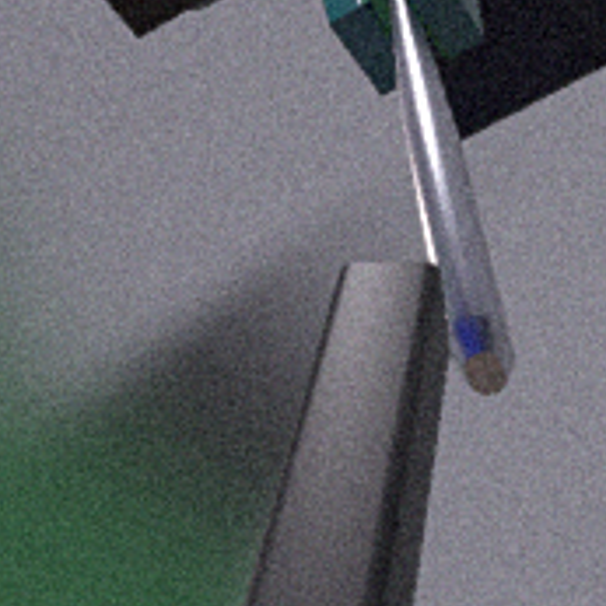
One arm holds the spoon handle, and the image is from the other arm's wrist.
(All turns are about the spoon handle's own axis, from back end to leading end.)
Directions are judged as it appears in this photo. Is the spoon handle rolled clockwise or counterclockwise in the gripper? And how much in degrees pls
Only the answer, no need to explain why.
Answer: clockwise, 11 degrees

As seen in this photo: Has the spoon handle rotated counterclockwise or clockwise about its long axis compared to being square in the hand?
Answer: clockwise
